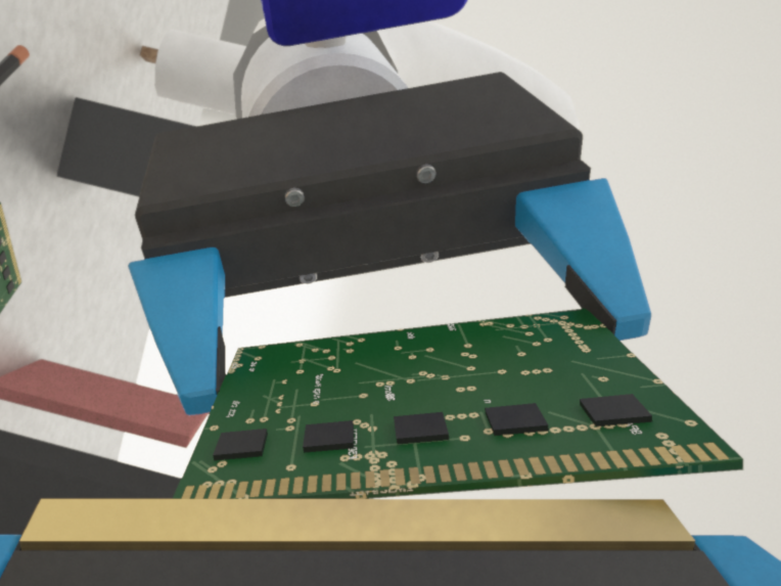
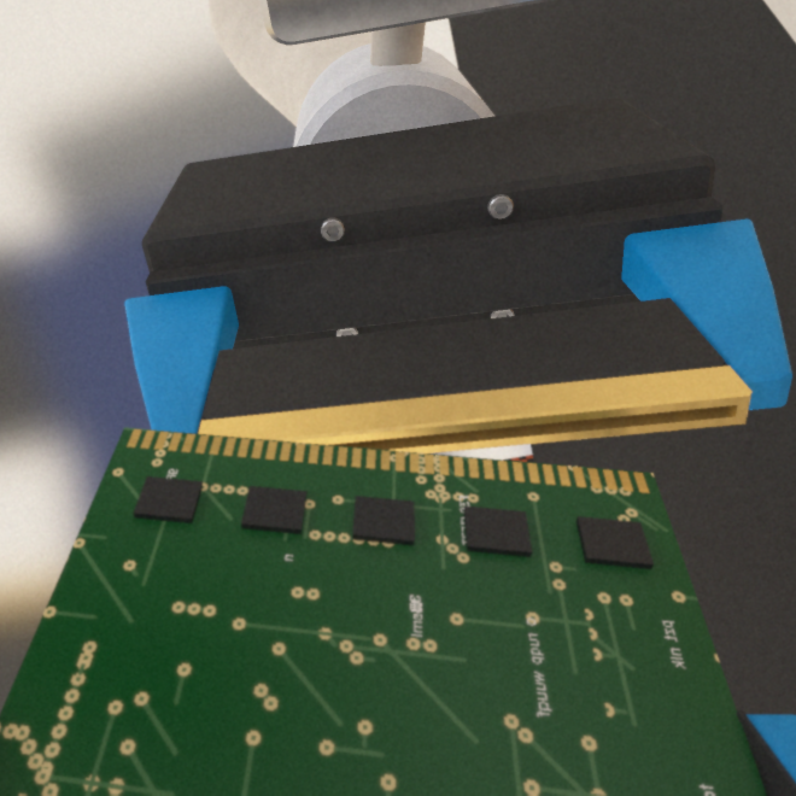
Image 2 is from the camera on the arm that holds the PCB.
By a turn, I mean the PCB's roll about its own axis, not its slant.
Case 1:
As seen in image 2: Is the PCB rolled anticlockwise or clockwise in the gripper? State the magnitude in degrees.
anticlockwise, 1°
